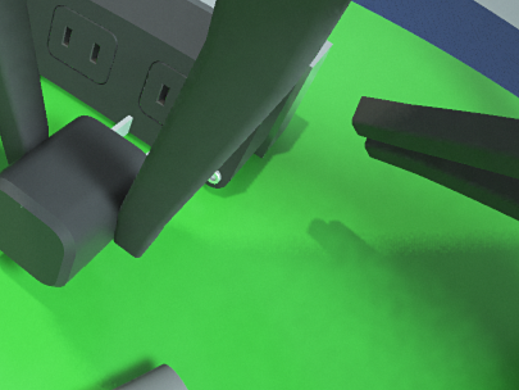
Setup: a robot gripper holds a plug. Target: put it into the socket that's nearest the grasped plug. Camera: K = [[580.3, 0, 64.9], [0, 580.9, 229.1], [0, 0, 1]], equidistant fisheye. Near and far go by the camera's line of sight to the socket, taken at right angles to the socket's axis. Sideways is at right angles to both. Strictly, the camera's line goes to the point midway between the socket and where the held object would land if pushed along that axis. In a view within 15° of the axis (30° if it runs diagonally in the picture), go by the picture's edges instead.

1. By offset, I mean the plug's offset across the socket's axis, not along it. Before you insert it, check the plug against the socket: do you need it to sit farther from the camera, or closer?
Farther

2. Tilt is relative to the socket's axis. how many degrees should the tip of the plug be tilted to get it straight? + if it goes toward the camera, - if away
-2°
